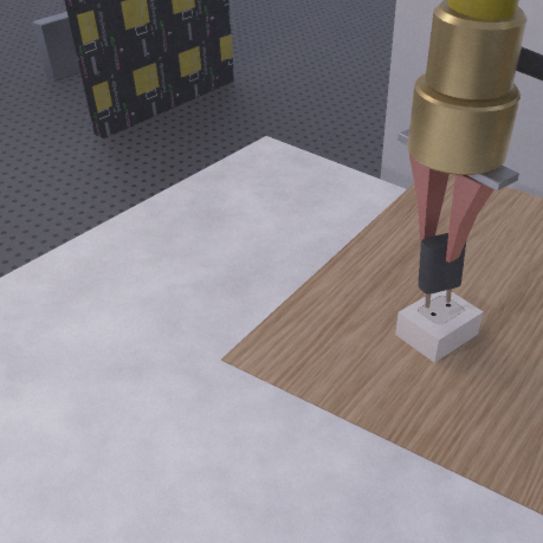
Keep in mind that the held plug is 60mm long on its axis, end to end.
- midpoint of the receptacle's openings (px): (441, 309)
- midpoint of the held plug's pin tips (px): (437, 304)
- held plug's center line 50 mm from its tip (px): (442, 251)
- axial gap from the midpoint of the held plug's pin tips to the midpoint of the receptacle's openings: 17.3 mm
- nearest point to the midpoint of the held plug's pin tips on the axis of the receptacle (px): (444, 293)
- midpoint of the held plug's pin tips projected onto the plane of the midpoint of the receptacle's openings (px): (434, 320)
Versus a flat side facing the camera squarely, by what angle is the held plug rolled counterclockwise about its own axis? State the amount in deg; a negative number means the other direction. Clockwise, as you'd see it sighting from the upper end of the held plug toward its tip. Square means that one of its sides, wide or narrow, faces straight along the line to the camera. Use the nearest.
32
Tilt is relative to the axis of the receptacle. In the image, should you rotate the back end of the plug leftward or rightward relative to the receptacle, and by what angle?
Rightward, 4°
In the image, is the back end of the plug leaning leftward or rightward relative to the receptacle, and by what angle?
Leftward, 4°
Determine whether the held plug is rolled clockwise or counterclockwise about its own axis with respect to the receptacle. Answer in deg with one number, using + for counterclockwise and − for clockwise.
-20
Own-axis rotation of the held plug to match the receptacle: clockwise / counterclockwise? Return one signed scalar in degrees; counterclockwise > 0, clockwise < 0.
20
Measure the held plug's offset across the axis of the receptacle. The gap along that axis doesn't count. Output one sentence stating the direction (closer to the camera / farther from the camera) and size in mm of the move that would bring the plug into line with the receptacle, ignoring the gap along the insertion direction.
Move it 15.5 mm farther from the camera.
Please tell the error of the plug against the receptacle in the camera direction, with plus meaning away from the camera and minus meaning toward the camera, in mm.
-15.5 mm
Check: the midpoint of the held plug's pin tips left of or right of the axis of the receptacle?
left
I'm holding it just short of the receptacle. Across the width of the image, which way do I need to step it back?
To the right.
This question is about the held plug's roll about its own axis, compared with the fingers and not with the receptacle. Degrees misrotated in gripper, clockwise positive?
+20°
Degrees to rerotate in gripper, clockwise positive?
-20°
